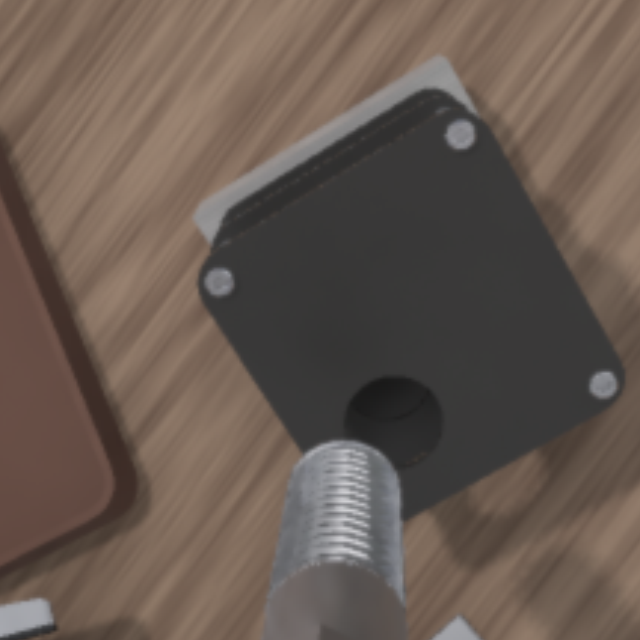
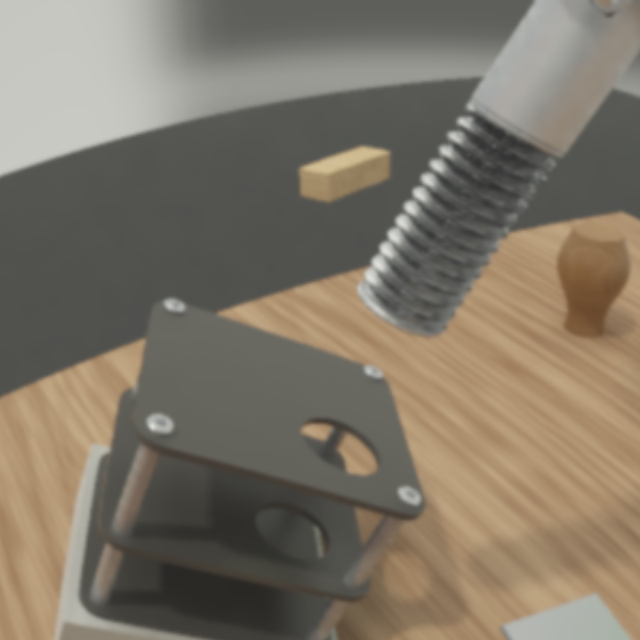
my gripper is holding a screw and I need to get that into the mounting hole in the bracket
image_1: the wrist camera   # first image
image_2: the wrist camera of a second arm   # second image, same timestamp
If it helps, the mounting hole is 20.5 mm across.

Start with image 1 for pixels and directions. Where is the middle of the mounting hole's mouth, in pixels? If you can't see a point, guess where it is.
(393, 423)
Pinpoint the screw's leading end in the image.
(344, 490)
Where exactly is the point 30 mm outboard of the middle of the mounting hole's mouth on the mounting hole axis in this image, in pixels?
(403, 481)
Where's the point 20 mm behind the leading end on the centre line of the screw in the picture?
(341, 543)
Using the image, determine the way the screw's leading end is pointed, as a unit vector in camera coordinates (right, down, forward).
[0.05, -0.30, 0.95]
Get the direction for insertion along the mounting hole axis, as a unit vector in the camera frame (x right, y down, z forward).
[0.00, -0.29, 0.96]
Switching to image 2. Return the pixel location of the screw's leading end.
(400, 310)
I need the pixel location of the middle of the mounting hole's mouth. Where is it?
(341, 445)
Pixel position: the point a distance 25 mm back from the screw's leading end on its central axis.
(464, 207)
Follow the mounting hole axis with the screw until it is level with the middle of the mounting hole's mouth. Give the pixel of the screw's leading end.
(315, 456)
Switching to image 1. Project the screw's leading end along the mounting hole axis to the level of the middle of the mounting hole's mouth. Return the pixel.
(341, 412)
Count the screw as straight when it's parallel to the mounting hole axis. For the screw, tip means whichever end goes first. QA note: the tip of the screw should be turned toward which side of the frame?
Left
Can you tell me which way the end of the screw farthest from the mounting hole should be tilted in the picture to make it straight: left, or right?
Right
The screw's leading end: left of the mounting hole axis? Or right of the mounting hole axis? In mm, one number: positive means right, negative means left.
-10.5
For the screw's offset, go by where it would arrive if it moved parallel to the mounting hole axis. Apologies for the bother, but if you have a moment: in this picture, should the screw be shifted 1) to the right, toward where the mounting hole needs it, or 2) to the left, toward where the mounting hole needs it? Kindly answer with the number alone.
1
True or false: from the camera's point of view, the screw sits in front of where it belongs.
True
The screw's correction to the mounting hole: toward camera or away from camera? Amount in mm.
Away from camera, 3.6 mm.
